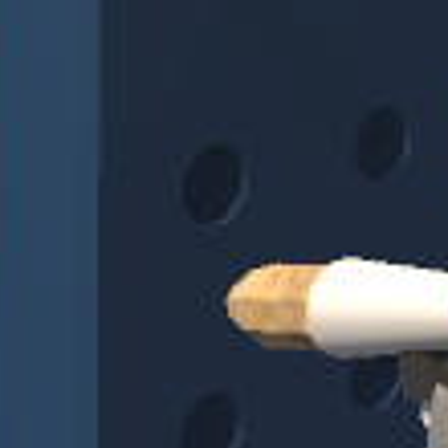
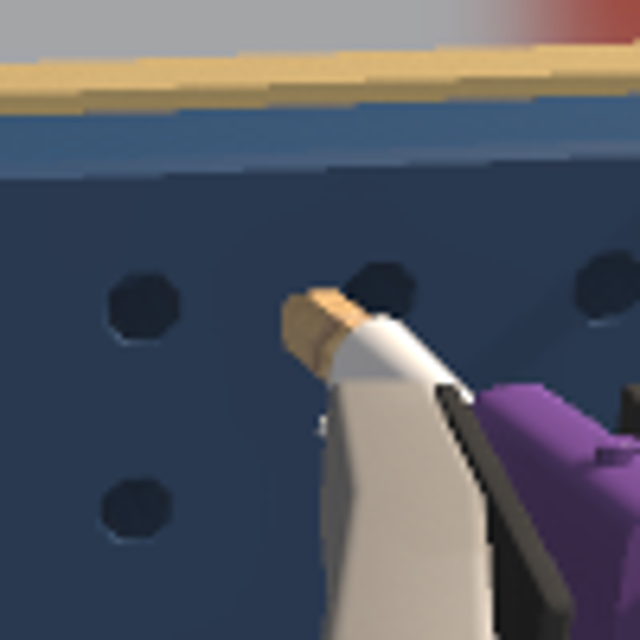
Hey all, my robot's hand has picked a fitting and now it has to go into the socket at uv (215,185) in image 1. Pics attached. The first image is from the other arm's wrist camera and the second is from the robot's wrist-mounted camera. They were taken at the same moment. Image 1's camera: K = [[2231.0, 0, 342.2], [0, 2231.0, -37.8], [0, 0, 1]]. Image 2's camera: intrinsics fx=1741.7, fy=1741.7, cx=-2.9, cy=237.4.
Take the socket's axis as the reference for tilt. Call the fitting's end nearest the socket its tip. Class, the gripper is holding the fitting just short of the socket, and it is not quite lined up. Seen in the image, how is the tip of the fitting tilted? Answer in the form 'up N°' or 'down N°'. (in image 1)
down 12°

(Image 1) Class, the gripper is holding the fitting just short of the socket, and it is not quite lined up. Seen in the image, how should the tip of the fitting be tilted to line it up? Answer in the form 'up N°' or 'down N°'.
up 12°

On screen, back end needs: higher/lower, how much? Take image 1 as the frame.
Lower, 12°

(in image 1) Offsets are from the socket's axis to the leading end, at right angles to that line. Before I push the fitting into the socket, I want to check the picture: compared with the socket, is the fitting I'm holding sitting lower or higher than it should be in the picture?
lower

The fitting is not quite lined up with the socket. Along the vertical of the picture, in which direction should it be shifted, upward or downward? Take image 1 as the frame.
Upward

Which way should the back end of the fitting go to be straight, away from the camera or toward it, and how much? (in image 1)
Away from the camera, 5 degrees.
